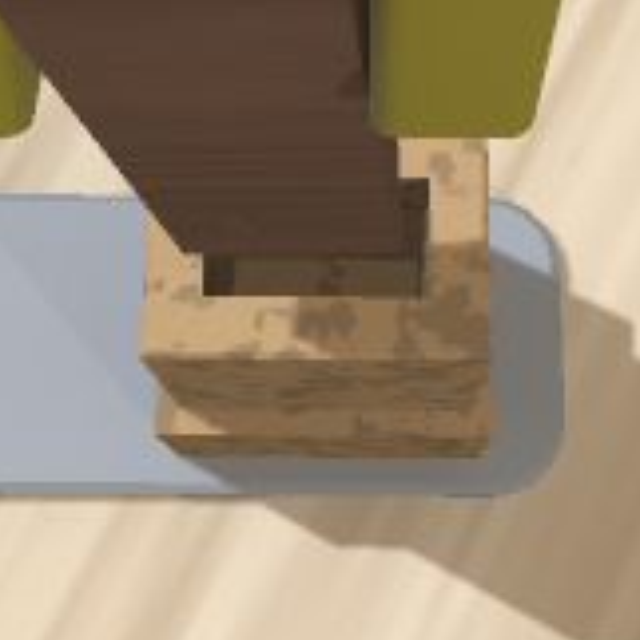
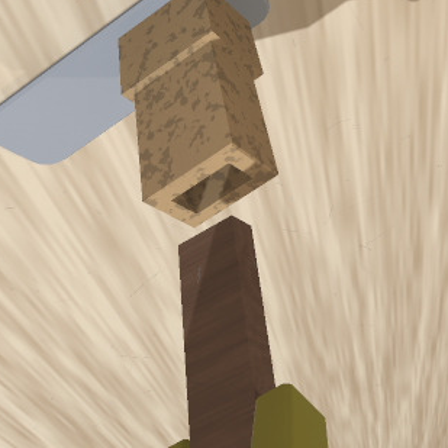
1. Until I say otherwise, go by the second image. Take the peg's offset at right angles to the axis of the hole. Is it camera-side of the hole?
No.

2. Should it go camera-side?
Yes.

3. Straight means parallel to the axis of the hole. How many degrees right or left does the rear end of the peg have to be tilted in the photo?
3° right.

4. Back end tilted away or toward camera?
away

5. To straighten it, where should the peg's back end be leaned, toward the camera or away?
It should be leaned toward the camera.

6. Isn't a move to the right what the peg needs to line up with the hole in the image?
Yes
